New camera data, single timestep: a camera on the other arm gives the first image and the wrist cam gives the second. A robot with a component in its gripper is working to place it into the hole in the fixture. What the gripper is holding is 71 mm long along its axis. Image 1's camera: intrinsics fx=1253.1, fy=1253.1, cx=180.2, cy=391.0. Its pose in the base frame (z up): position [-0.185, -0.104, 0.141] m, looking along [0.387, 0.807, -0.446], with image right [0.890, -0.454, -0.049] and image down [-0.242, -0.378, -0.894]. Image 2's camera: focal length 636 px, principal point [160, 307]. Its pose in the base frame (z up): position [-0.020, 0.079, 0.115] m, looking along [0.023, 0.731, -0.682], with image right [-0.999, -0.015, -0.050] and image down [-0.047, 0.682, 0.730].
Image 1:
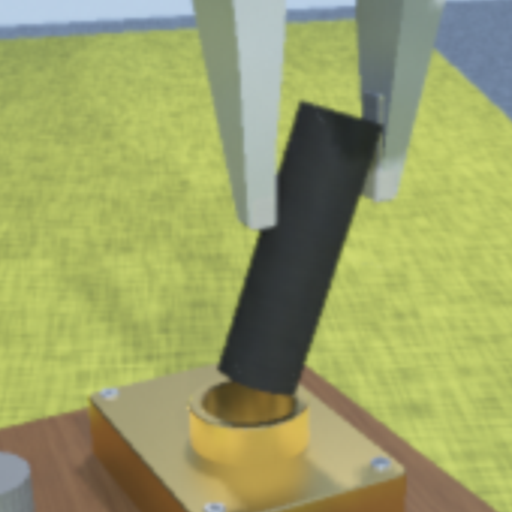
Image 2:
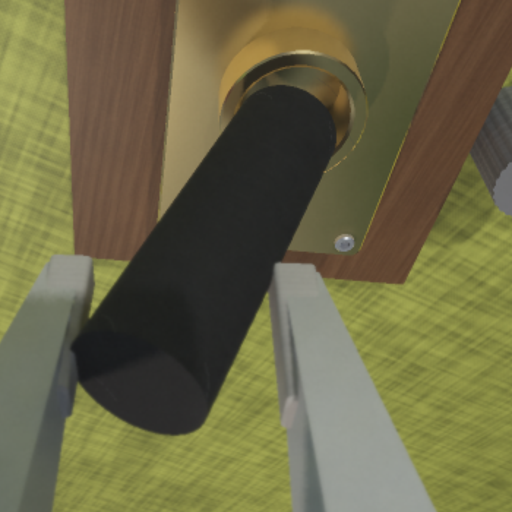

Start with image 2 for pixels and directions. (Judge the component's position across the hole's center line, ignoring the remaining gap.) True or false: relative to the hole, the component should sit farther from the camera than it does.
True

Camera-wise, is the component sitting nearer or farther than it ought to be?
nearer

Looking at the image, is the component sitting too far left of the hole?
Yes

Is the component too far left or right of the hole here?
left

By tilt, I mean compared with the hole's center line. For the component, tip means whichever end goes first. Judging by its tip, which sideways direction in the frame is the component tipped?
Right

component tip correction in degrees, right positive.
-20.8
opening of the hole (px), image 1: [248, 399]
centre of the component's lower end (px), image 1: [256, 379]
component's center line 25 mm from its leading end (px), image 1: [285, 288]
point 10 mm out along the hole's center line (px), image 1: [247, 365]
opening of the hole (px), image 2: [292, 122]
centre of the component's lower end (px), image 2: [284, 134]
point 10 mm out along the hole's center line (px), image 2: [297, 148]
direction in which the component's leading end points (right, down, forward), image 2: [0.41, -0.67, 0.62]
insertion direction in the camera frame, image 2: [0.05, -0.73, 0.68]
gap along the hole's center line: 5.5 mm
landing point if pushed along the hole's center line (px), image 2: [282, 120]
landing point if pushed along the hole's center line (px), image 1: [257, 398]

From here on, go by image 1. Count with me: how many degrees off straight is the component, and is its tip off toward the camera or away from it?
11.4 degrees, toward the camera.

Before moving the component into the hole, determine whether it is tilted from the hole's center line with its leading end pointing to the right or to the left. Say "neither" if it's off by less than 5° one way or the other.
left

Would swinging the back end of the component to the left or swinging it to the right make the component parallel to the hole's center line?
left
